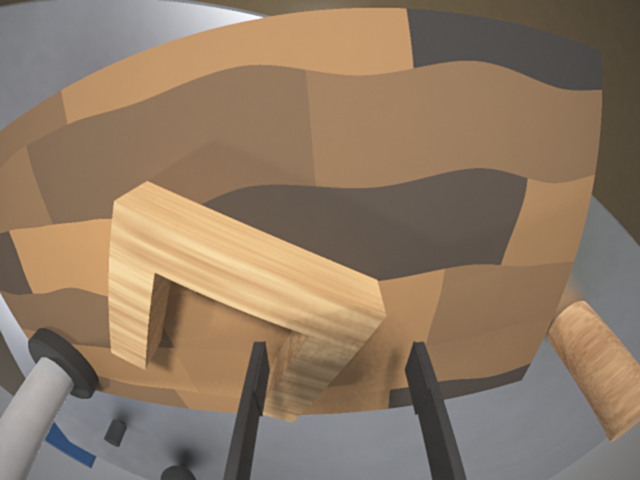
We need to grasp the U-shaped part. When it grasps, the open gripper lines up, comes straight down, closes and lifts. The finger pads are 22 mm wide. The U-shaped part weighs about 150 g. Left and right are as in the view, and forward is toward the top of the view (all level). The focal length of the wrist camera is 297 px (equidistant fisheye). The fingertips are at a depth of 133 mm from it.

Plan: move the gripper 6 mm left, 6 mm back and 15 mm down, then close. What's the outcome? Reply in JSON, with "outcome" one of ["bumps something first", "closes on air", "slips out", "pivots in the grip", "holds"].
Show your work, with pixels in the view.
Open fingertips: (262, 341) and (390, 342)
Their height above the table: 23 mm
Way in: clear.
The fingers overlap it by 7 mm from their tips.
Width at the pads: 38 mm
Once gripped, the pads press on it head-on.
Weight: about 150 g
Center of mass: (228, 313), 56 mm horizontally from the middle of where it's gripped
The pads can hold that.
Answer: {"outcome": "holds"}
